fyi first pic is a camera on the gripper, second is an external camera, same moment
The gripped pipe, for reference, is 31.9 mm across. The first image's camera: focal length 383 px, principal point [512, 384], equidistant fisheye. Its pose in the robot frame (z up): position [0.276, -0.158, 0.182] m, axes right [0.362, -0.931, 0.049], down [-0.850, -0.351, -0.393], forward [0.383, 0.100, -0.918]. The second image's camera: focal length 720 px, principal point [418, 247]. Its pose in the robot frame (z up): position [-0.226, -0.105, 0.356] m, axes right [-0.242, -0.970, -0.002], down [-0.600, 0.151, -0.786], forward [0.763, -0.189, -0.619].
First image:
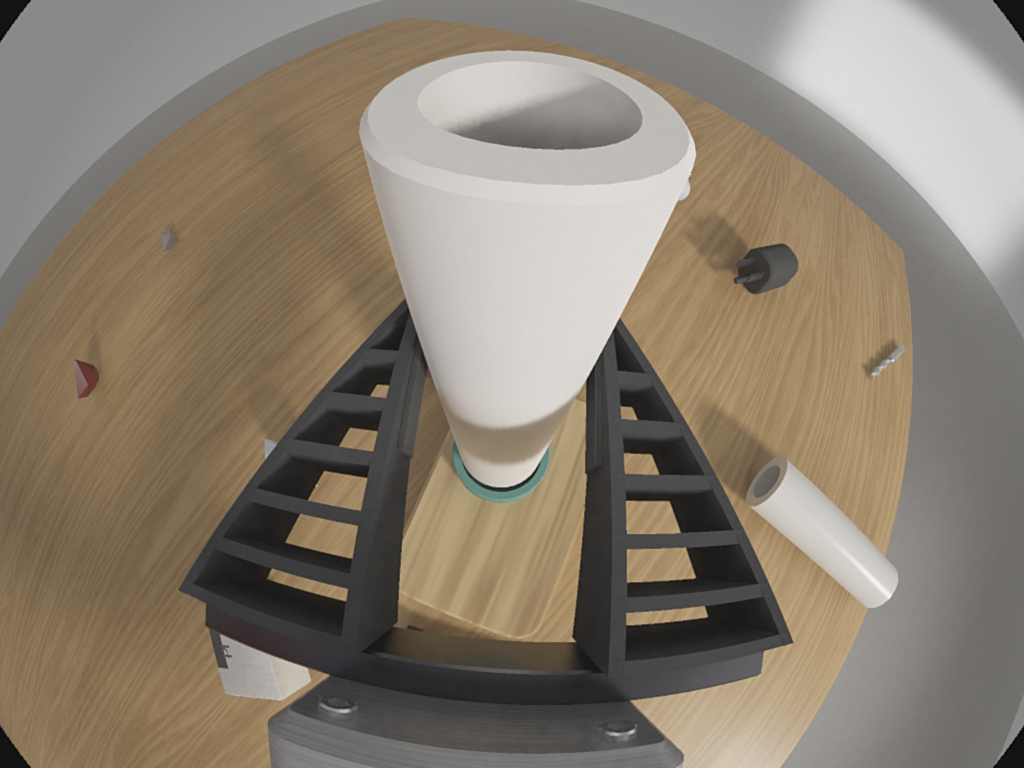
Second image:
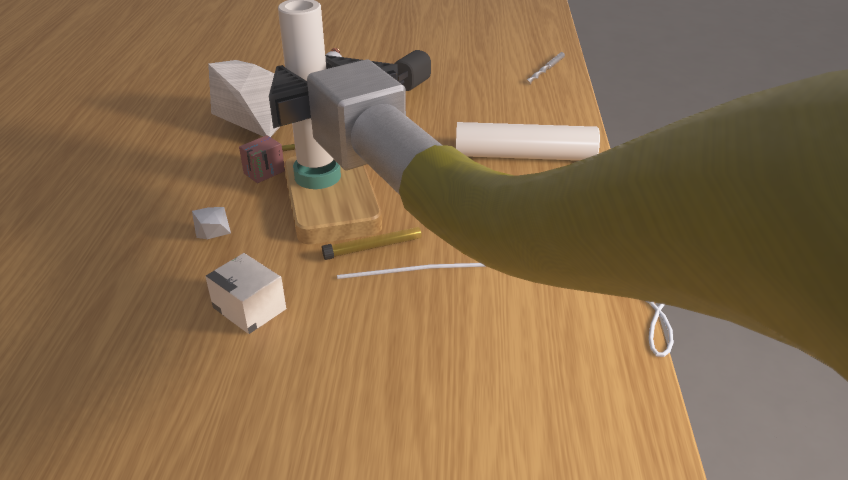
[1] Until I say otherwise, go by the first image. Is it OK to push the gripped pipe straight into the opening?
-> Yes. It's lined up and straight, so slide it straight in.
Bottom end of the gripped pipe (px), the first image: [500, 446]
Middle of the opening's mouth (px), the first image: [501, 451]
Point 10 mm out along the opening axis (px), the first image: [501, 445]
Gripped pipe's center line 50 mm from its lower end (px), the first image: [504, 402]
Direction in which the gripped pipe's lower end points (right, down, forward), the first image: [-0.05, 0.39, 0.92]
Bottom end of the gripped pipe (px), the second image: [315, 157]
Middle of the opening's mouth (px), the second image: [316, 164]
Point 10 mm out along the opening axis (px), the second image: [315, 154]
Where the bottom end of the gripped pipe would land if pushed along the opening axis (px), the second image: [316, 164]
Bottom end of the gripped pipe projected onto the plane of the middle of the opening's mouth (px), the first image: [500, 450]

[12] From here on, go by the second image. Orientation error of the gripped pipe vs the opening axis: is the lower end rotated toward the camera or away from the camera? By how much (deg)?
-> 0°

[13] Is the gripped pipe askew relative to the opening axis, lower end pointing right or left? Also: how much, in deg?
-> 0°
